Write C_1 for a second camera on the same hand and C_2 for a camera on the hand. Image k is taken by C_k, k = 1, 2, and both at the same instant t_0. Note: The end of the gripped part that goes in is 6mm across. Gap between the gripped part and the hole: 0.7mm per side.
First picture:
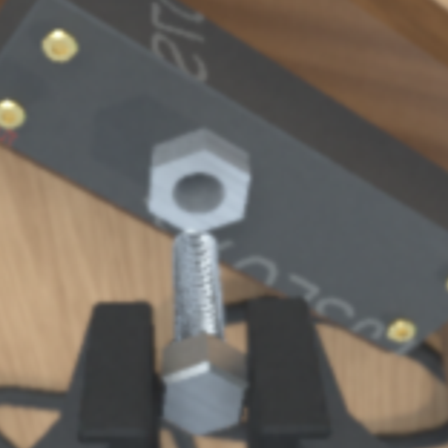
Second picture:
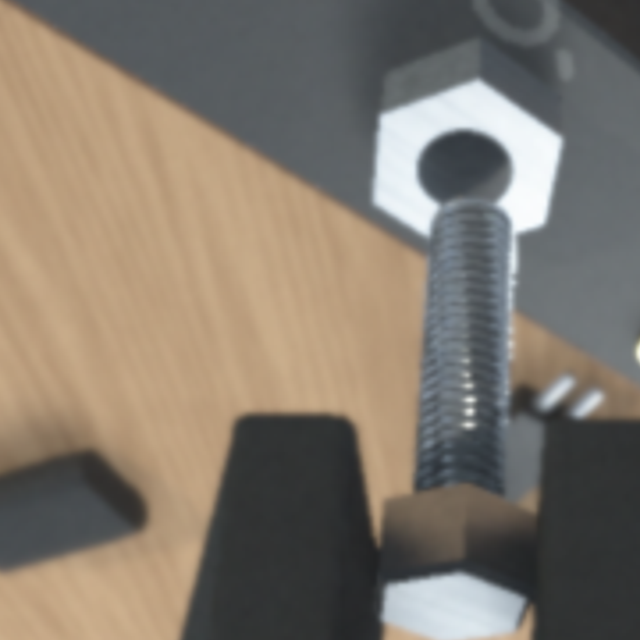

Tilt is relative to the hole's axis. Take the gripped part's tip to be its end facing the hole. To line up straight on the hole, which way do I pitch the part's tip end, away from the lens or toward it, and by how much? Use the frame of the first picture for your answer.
Toward the lens, 8°

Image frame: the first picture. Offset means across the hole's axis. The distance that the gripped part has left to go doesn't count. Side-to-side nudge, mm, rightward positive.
0.8 mm

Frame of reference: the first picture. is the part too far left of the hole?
yes

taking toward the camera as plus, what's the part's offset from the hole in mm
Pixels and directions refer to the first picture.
-2.1 mm
